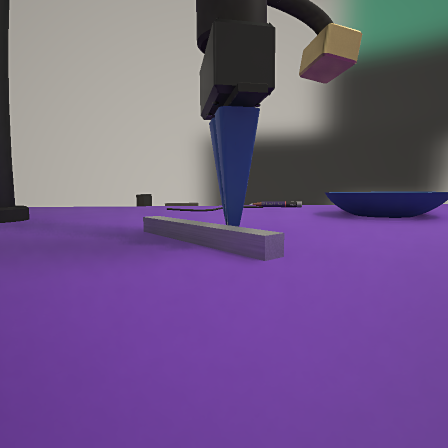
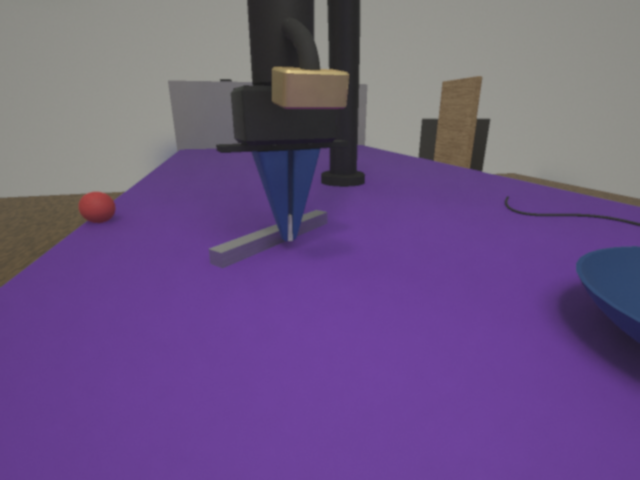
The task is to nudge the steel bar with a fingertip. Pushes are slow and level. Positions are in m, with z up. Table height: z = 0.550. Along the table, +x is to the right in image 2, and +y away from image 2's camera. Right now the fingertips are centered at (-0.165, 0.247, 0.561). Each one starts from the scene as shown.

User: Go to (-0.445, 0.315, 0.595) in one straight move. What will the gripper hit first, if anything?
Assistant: The steel bar

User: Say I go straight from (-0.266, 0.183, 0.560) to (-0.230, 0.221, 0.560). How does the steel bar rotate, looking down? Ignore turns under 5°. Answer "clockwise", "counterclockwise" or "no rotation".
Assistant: no rotation

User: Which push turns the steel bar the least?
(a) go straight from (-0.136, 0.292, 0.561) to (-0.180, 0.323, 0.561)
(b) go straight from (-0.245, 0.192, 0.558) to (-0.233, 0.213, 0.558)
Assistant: (b)

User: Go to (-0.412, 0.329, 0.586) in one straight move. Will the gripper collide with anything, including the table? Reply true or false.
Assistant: true
